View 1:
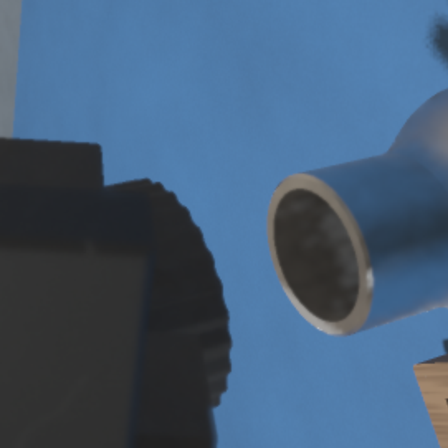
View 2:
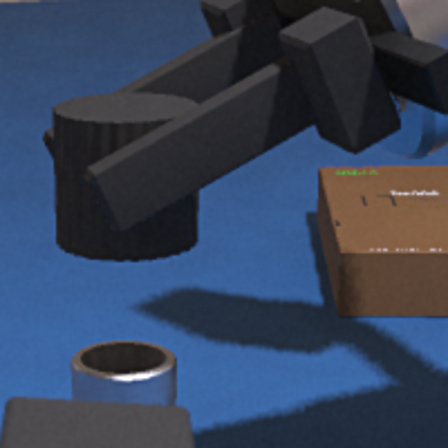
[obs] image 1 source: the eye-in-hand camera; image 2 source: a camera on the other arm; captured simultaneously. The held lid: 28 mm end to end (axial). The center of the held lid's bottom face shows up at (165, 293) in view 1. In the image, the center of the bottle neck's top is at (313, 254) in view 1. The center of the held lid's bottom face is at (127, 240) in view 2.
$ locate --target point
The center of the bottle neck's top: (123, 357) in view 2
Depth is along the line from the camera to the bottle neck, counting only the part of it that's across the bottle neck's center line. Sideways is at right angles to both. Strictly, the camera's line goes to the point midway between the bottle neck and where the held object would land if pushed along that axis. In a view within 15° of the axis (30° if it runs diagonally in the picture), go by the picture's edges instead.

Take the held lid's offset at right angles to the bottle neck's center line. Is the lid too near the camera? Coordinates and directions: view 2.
No

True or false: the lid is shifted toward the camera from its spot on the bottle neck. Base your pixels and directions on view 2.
False

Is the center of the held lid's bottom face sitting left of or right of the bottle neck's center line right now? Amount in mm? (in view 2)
right, 1 mm

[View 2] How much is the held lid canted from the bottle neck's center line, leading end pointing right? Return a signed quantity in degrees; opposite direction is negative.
0
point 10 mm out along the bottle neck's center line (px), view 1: (256, 269)
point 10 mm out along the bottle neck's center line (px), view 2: (123, 314)
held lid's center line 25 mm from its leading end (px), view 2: (125, 123)
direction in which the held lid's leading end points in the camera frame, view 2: [0.03, 0.93, 0.37]
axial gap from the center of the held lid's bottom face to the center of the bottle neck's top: 26 mm
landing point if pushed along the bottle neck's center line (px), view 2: (128, 354)
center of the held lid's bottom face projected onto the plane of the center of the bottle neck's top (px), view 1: (322, 251)
